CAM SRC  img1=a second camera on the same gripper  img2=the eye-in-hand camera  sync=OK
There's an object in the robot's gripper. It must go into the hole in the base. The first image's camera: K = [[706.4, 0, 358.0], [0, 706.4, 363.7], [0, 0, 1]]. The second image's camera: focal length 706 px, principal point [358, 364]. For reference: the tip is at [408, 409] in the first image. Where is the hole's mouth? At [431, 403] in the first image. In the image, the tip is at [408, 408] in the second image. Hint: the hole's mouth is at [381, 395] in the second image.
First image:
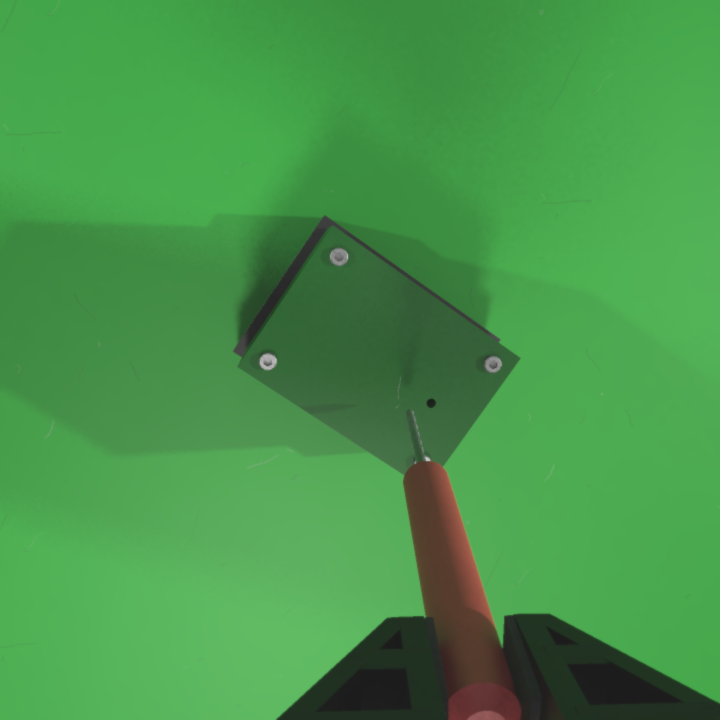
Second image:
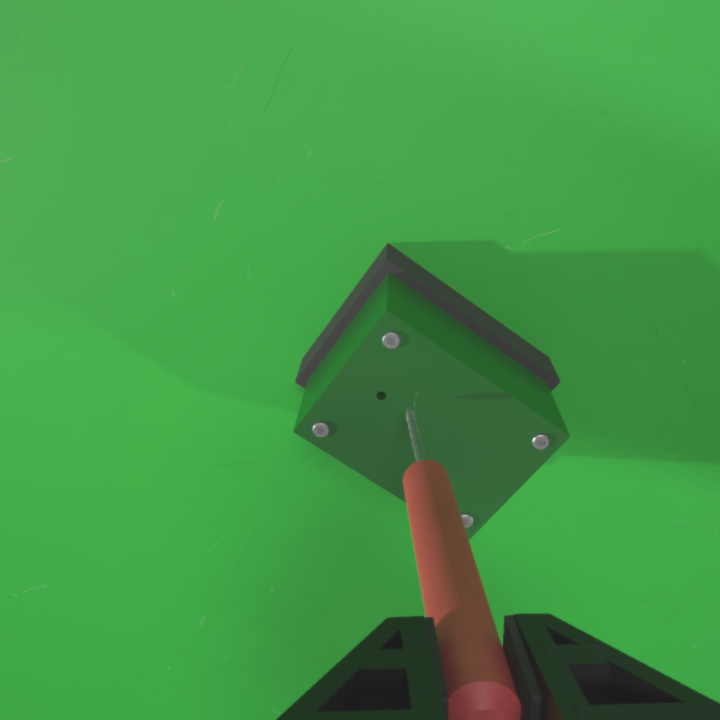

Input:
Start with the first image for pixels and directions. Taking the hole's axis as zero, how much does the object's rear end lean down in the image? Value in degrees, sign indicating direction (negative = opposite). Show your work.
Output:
Tip at [408, 409]
50 mm back along its center line: [431, 505]
If it were straight, that would be at [452, 471]
The difference has a component of 33.9 px down in the image
At about 5.3 px/mm, that's 33.9 / 5.3 = 6.4 mm
Its rear end leans asin(6.4 / 50) = 7° that way, so its tip points up in the image
Final answer: 7

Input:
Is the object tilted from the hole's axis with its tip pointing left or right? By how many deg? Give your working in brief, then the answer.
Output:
Tip at [408, 409]
50 mm back along its center line: [431, 505]
If it were straight, that would be at [452, 471]
The difference has a component of 19.3 px left
At about 5.46 px/mm, that's 19.3 / 5.46 = 3.5 mm
Its rear end leans asin(3.5 / 50) = 4° that way, so its tip points right
Final answer: 4 degrees right
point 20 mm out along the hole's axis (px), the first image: [447, 421]
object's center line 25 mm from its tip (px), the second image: [418, 448]
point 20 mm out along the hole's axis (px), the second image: [379, 434]
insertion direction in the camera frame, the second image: [0.06, -0.41, 0.91]
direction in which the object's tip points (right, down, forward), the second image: [-0.02, -0.29, 0.96]
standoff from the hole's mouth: 6.5 mm
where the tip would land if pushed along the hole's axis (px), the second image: [408, 396]
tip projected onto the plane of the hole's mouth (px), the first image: [404, 403]
